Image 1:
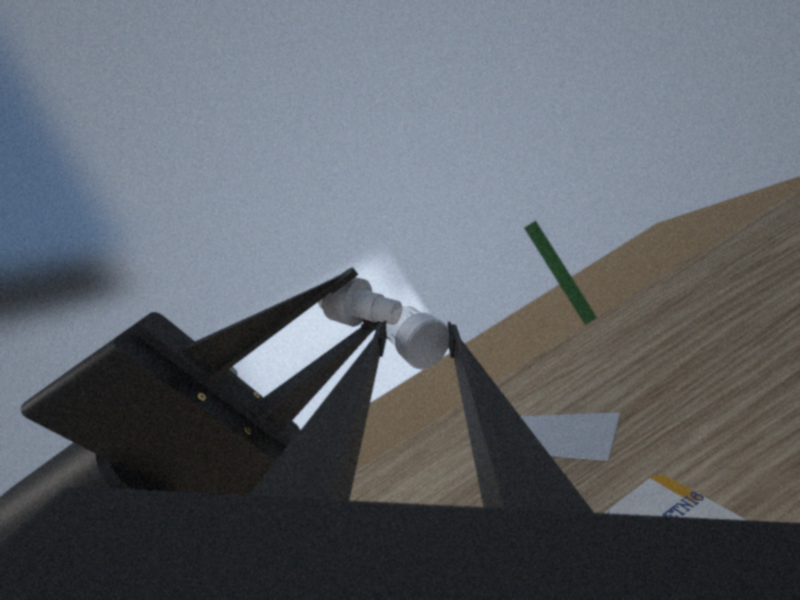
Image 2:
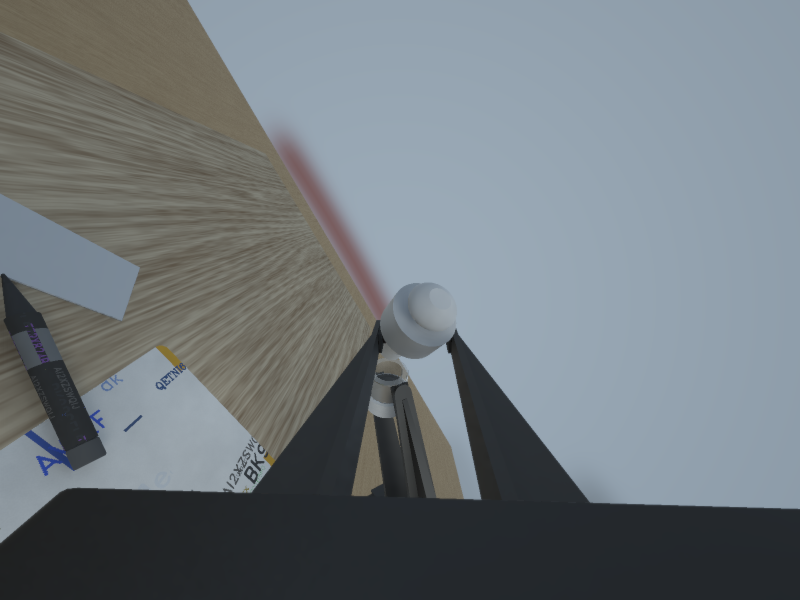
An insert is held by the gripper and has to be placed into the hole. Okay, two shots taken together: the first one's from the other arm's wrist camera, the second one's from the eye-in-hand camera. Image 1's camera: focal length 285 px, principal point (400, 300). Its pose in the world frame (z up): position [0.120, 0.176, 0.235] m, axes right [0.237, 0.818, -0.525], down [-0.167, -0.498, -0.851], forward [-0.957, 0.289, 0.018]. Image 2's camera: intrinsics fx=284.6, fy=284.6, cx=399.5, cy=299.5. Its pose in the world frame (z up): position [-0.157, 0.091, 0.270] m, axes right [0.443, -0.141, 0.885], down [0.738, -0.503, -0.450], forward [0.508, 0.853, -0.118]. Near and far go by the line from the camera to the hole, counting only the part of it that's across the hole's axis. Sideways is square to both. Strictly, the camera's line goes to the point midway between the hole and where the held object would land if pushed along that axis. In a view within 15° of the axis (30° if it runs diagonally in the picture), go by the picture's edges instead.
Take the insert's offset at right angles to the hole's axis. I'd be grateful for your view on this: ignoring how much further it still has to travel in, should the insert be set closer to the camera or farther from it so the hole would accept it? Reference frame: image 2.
closer

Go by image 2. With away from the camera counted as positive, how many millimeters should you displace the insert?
-4 mm

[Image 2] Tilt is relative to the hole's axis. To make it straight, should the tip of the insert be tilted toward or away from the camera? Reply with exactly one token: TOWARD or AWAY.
TOWARD

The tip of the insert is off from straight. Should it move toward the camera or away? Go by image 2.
toward
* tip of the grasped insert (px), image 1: (396, 313)
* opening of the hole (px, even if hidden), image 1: (403, 325)
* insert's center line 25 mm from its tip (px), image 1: (363, 304)
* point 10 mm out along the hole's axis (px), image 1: (395, 319)
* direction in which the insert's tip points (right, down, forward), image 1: [0.88, 0.21, -0.43]
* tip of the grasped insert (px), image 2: (390, 347)
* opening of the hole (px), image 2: (388, 370)
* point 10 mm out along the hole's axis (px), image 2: (389, 358)
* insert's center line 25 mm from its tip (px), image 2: (407, 331)
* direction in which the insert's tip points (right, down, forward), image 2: [-0.38, 0.48, 0.79]
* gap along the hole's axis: 15 mm
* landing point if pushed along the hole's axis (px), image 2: (388, 366)
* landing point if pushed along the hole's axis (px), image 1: (408, 321)
